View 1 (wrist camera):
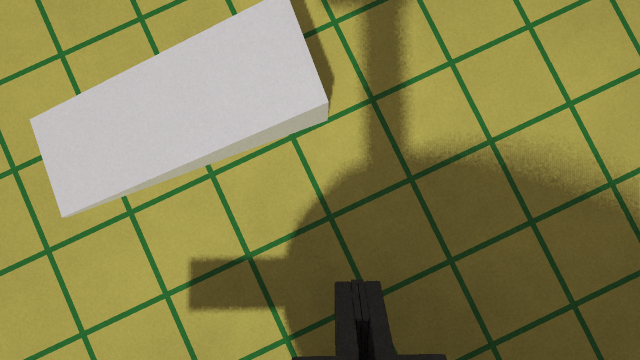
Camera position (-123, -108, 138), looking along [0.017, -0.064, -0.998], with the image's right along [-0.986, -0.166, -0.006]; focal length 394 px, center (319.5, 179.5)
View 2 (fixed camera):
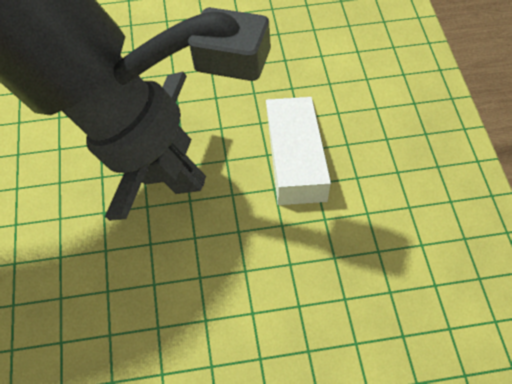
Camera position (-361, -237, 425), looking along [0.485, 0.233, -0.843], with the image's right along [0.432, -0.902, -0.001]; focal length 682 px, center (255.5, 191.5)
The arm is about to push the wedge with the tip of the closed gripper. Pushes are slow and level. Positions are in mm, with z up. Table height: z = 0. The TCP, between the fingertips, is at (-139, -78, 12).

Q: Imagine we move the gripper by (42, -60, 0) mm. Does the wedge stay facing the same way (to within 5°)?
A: No.
